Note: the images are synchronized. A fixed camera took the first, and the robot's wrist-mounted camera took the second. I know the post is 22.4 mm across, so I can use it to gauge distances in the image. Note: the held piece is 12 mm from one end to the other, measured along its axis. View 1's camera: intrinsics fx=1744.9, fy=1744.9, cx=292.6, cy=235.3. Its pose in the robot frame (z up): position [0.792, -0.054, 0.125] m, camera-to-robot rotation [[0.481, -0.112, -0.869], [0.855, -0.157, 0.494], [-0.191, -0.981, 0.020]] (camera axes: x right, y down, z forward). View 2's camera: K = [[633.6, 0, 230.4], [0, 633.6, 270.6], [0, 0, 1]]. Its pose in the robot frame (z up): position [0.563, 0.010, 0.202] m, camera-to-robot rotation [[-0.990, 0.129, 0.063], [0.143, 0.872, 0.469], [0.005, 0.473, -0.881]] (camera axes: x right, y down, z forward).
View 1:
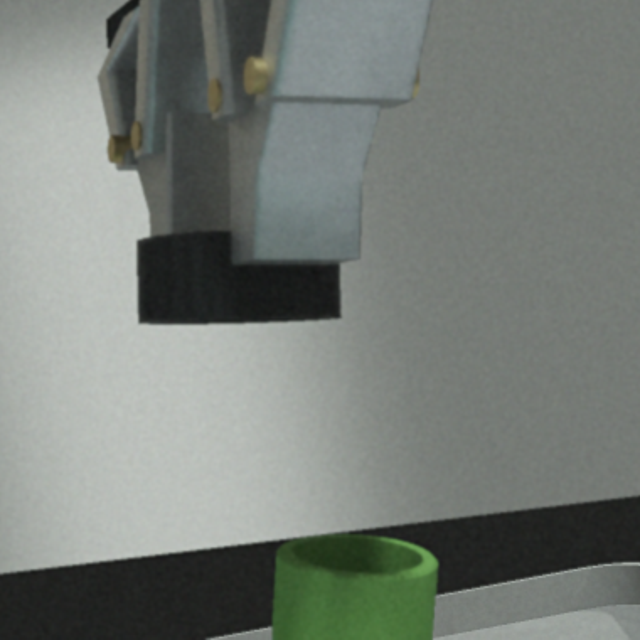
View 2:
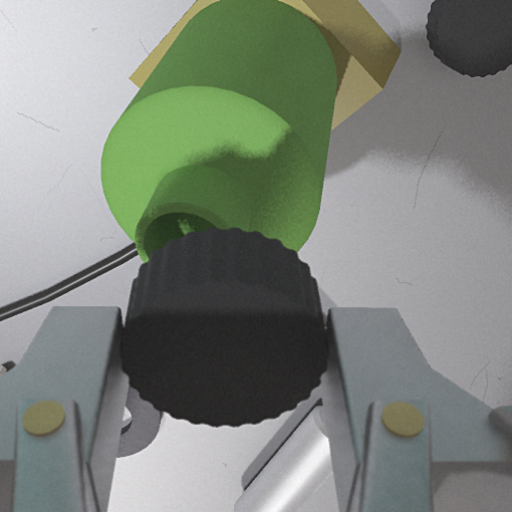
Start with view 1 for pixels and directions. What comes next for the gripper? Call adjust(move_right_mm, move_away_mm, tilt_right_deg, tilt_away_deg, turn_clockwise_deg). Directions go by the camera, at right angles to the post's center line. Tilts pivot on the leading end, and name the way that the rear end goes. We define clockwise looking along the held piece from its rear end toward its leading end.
adjust(18.6, -8.0, 5, -9, 0)
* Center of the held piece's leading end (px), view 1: [239, 320]
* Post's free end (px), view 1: [357, 554]
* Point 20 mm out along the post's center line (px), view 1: [366, 412]
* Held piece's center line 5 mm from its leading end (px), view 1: [238, 285]
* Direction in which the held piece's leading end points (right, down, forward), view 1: [0.03, 1.00, -0.08]
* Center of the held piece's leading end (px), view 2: [224, 305]
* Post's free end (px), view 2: [186, 249]
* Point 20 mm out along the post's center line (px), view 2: [160, 314]
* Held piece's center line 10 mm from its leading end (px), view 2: [224, 352]
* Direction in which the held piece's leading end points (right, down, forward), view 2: [0.00, -0.62, 0.79]
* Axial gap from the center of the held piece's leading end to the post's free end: 30.5 mm
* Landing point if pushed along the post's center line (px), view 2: [255, 197]
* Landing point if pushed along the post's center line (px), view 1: [227, 531]
